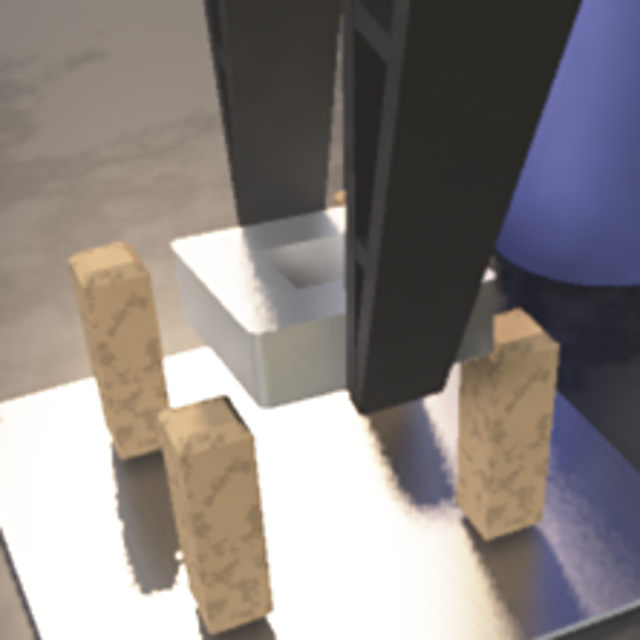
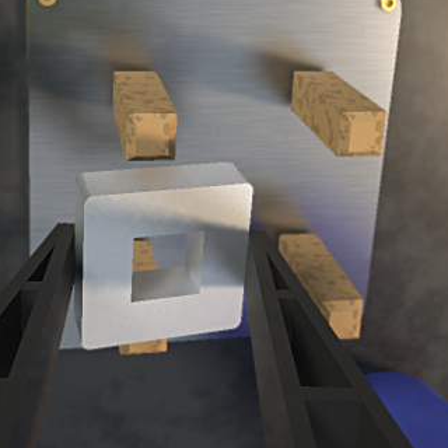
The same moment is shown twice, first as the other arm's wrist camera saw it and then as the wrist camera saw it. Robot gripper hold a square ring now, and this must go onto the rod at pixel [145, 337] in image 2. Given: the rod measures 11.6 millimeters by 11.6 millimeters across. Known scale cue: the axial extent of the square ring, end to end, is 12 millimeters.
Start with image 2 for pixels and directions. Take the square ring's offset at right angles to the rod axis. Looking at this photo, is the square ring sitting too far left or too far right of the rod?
It's sitting too far right.
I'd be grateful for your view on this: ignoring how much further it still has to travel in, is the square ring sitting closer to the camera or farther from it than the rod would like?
closer
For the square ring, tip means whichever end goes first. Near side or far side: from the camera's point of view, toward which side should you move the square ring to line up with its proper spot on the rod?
Far side
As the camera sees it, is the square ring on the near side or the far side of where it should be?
the near side
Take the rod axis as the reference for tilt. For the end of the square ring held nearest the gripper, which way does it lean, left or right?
right
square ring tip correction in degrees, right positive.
6
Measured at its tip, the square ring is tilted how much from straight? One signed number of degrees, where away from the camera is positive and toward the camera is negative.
-4°
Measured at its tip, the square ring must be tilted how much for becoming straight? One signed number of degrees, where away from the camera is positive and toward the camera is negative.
+4°
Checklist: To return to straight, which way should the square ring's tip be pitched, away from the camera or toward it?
The tip should be pitched 4° away from the camera.
